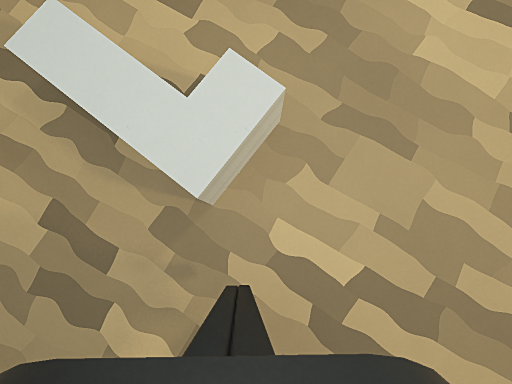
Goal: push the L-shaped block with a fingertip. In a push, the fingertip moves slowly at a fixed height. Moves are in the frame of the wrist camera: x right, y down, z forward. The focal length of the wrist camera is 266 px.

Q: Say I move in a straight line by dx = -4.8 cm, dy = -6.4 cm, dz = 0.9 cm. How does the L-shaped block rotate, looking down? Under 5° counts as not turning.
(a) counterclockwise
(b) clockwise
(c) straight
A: c
